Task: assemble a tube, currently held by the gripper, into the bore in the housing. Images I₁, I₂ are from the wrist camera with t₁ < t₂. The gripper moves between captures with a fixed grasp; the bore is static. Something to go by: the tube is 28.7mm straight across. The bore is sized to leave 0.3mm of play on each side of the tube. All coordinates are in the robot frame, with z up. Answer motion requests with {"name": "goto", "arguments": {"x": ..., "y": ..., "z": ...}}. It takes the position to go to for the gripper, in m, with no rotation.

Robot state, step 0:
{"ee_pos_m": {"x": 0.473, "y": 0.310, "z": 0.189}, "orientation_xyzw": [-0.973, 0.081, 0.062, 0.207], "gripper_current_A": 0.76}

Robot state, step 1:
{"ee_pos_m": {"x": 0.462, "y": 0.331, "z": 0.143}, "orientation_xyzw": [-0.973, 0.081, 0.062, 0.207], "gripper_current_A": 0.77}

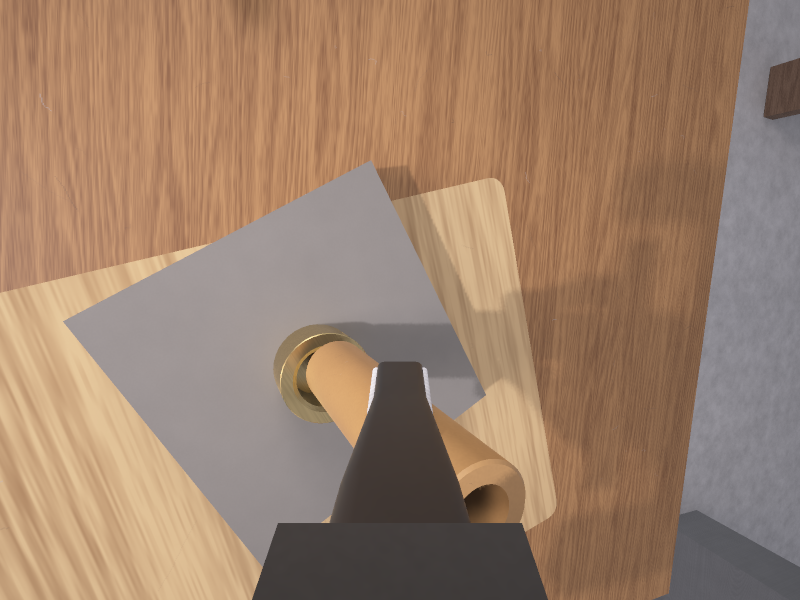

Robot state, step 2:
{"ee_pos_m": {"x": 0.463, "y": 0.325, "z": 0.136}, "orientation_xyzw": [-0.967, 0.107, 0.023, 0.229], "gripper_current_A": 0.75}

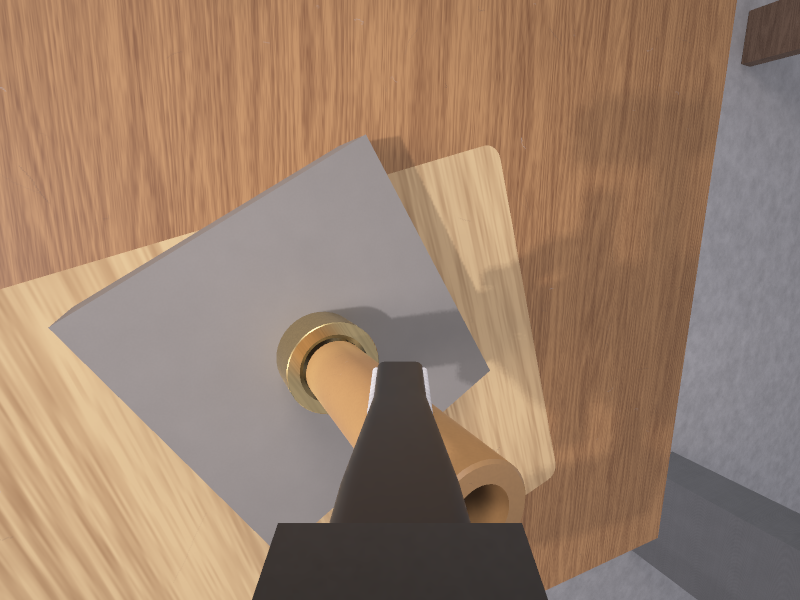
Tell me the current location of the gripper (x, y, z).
{"x": 0.463, "y": 0.325, "z": 0.136}

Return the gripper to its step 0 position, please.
{"name": "goto", "arguments": {"x": 0.473, "y": 0.310, "z": 0.189}}

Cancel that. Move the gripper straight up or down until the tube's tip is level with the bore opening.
{"name": "goto", "arguments": {"x": 0.463, "y": 0.325, "z": 0.133}}
